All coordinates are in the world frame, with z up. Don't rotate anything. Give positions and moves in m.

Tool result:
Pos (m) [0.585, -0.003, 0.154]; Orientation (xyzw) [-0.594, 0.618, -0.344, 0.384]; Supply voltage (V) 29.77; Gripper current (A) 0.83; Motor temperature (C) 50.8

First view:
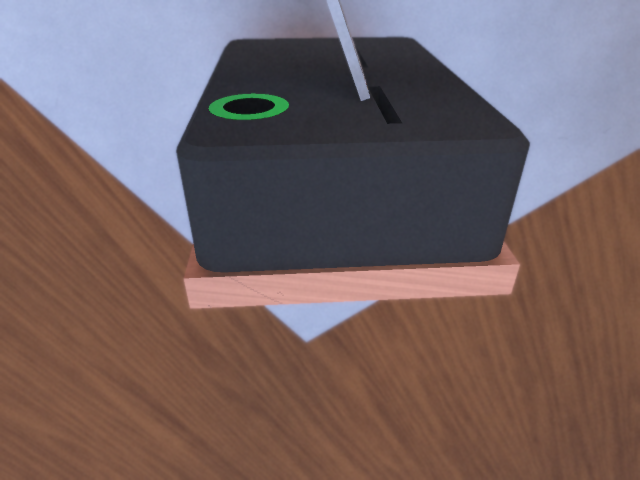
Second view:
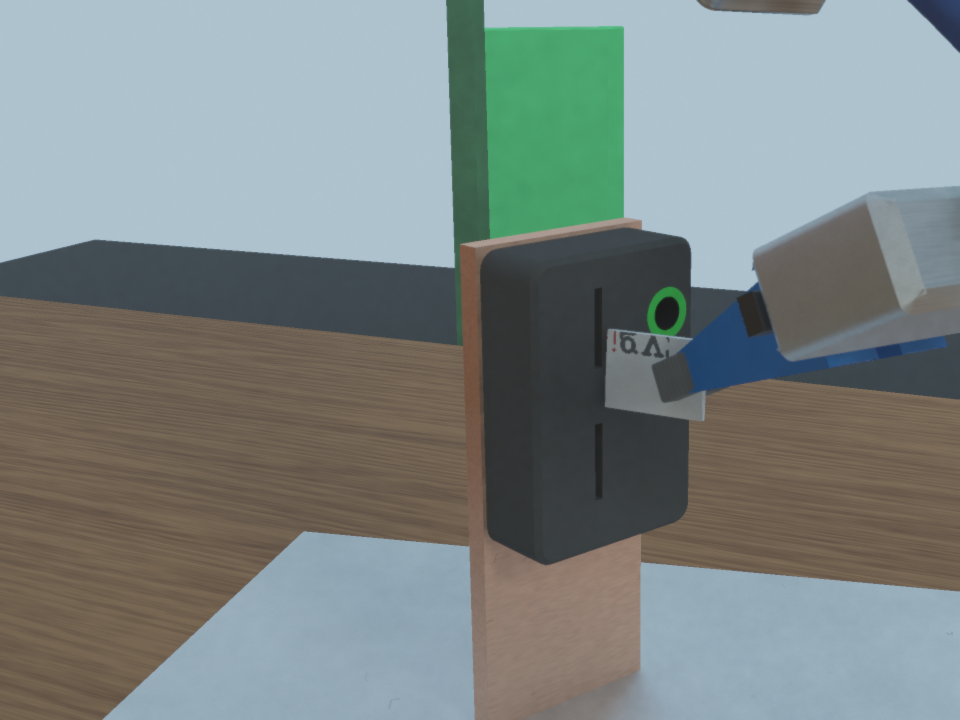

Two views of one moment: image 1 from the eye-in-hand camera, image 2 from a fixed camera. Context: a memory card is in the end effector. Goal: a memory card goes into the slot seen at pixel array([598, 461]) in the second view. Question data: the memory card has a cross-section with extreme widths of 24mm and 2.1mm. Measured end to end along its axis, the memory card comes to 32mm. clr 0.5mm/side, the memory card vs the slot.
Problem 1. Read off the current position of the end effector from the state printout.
[0.585, -0.003, 0.154]
